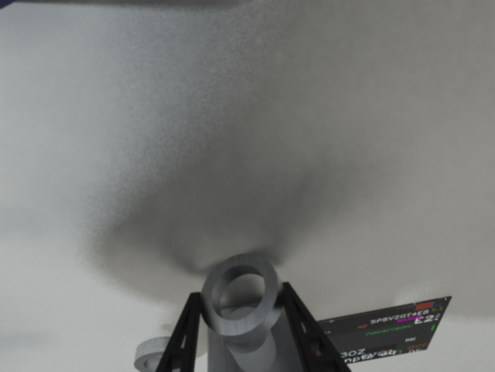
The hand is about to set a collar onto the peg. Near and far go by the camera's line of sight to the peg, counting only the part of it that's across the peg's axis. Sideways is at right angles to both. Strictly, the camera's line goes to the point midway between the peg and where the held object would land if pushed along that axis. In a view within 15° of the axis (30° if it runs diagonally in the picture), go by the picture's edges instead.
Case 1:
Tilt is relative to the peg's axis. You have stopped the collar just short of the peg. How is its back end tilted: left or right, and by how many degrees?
Left, 11°
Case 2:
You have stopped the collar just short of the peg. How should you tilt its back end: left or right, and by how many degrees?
Right, 11°
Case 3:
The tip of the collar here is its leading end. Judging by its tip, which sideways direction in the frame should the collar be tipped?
Left
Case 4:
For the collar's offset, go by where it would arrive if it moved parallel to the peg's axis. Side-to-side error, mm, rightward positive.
4.1 mm
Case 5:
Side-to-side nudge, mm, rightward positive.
-4.1 mm
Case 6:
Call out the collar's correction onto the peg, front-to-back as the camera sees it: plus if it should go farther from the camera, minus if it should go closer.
-7.7 mm
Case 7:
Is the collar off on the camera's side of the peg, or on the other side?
the other side
